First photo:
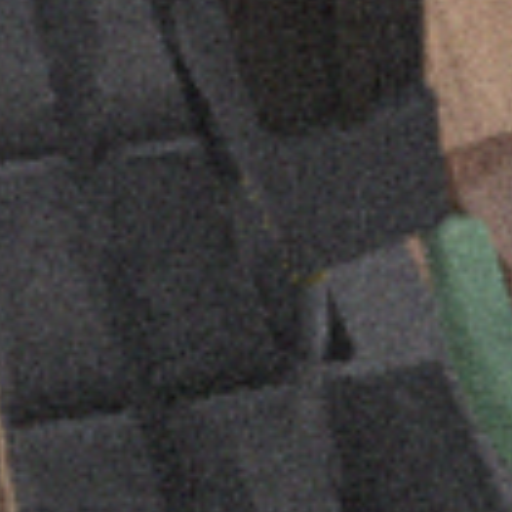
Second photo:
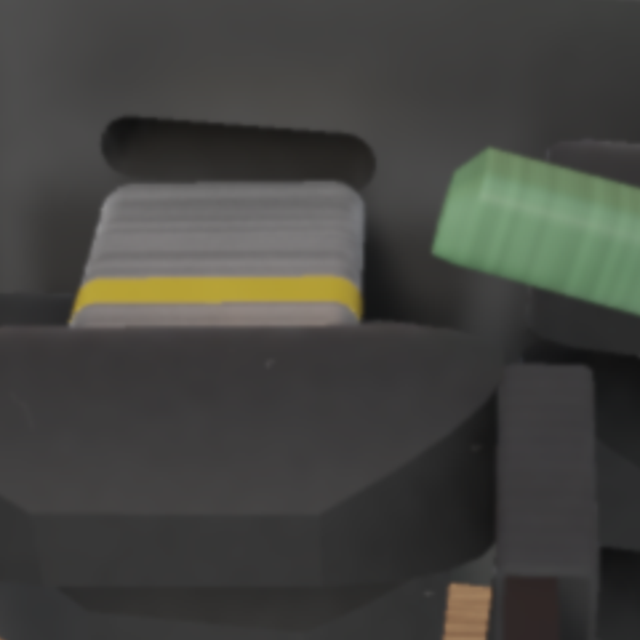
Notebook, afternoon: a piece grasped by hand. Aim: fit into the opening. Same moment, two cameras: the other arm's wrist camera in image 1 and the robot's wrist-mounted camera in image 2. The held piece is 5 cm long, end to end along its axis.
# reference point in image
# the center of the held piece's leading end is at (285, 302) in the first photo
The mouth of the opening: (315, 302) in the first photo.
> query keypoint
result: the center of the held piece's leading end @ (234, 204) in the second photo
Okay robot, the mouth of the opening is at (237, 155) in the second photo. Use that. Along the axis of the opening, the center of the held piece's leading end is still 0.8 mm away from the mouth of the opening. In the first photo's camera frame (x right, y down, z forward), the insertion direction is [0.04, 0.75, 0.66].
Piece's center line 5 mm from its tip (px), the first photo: (284, 280)
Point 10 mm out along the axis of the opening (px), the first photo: (318, 253)
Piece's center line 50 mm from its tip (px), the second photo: (178, 549)
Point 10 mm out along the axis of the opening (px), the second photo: (222, 202)
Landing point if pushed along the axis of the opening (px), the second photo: (235, 200)
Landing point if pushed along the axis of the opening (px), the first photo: (284, 306)
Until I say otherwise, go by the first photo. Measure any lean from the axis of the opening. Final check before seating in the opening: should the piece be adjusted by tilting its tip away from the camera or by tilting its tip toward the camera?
It should be adjusted by tilting its tip 4° toward the camera.
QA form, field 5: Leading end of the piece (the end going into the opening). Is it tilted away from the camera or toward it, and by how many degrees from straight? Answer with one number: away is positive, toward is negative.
4°
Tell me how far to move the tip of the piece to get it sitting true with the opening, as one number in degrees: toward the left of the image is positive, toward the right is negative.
2°
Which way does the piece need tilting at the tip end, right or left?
Left
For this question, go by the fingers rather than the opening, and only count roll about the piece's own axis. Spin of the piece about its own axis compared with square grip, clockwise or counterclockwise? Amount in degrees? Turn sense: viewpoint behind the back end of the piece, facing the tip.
Clockwise, 1°
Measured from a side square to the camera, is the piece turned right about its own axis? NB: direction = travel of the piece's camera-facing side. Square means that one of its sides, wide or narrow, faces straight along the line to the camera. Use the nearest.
Yes
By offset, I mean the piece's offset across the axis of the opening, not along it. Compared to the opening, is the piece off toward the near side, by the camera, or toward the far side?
Toward the near side, 1.4 mm.
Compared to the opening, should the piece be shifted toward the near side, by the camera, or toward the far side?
Toward the far side, 1.4 mm.
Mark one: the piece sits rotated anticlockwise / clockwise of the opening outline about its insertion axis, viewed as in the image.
anticlockwise
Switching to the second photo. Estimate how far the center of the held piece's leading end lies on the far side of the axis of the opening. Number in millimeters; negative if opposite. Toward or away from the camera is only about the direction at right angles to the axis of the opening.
4.6
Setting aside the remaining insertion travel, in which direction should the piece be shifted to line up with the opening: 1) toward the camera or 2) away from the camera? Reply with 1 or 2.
1
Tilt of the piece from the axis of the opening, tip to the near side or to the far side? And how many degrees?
Near side, 3°
